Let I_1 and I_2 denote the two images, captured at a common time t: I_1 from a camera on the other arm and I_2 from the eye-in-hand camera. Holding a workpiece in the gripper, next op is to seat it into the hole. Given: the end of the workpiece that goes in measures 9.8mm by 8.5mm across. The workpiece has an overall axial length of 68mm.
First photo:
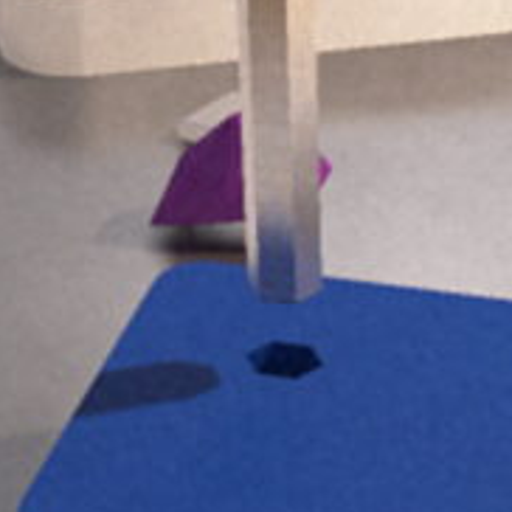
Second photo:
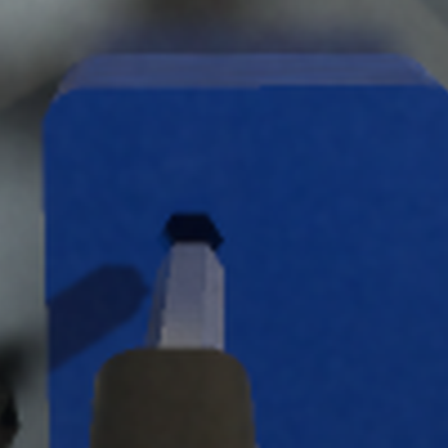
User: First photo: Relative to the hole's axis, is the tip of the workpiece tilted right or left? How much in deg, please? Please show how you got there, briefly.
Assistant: Tip at (285, 290)
30 mm back along its center line: (278, 80)
If it were straight, that would be at (288, 81)
The difference has a component of 10.5 px left
At about 8.07 px/mm, that's 10.5 / 8.07 = 1.3 mm
Its back end leans asin(1.3 / 30) = 2° that way, so its tip points right
So: right, 2°

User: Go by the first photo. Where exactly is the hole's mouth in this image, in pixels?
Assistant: (284, 359)

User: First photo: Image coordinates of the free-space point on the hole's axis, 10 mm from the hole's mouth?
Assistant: (285, 294)

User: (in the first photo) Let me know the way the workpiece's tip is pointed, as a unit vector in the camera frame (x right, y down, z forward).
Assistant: [0.11, 0.90, 0.42]

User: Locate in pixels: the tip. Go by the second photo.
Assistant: (191, 269)

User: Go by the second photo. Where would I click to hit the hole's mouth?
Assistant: (190, 240)

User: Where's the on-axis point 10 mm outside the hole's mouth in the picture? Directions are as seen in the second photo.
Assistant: (190, 265)

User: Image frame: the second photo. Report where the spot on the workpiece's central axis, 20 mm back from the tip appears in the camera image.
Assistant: (185, 331)

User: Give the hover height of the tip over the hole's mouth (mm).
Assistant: 10.8 mm

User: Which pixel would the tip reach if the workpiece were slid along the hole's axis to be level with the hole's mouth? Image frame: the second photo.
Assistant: (190, 242)

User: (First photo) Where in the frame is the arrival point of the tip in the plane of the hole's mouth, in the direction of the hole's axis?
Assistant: (284, 361)
